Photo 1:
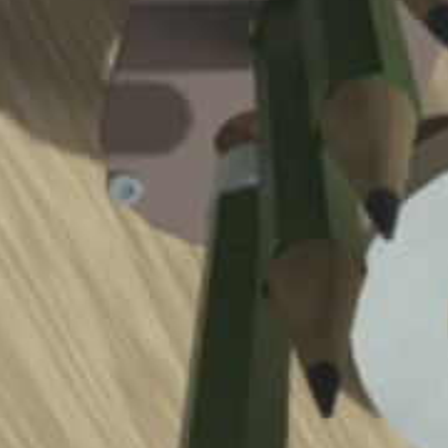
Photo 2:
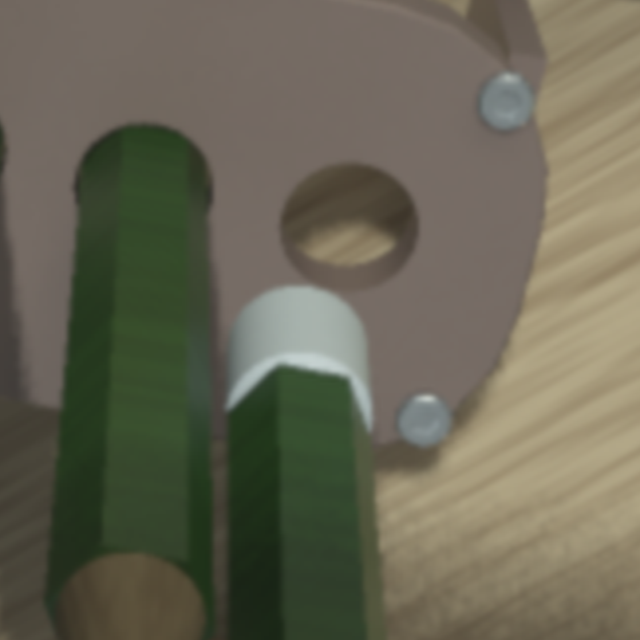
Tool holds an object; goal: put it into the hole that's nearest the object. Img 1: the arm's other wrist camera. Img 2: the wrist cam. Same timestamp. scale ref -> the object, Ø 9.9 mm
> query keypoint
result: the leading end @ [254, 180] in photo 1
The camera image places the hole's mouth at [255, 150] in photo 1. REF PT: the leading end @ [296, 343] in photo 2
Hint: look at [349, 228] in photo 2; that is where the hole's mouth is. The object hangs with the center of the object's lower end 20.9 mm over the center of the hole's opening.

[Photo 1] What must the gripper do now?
Tilt the object's rear end 2 degrees right, pivoting on its leading end. Shift the object 5 mm to the far side. Then guide it straight in.
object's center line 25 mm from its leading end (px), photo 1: [247, 271]
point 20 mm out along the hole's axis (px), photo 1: [257, 215]
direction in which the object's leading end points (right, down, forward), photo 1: [0.08, -0.29, 0.95]
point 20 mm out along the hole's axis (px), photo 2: [362, 329]
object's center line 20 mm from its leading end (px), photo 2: [301, 475]
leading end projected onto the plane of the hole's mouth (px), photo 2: [288, 236]
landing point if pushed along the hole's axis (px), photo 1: [252, 115]
